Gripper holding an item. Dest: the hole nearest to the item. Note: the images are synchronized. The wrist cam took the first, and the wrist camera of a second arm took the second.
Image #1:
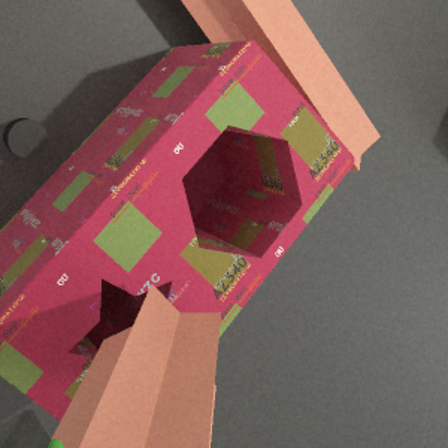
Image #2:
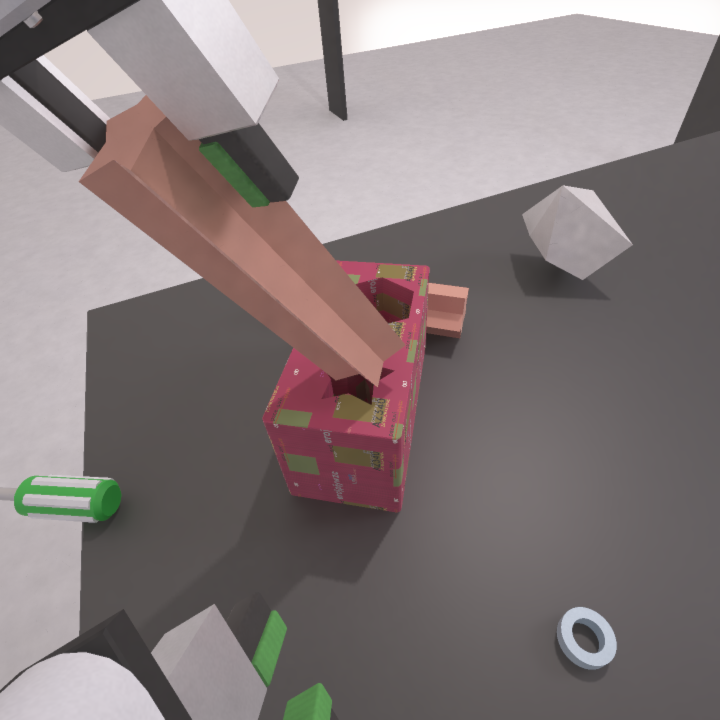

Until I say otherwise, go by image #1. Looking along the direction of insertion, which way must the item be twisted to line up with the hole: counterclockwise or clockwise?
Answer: counterclockwise
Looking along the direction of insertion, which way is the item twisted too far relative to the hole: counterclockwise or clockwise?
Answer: clockwise
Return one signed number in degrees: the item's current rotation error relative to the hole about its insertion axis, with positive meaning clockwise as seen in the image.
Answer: 13
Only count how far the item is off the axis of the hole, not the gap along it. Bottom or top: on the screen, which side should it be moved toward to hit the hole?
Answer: top
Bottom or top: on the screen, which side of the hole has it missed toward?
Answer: bottom
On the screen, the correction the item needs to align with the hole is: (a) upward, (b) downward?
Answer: (a) upward
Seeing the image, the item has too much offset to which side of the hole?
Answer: The right
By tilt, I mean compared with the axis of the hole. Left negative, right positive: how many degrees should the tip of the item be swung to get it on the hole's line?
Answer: -28°
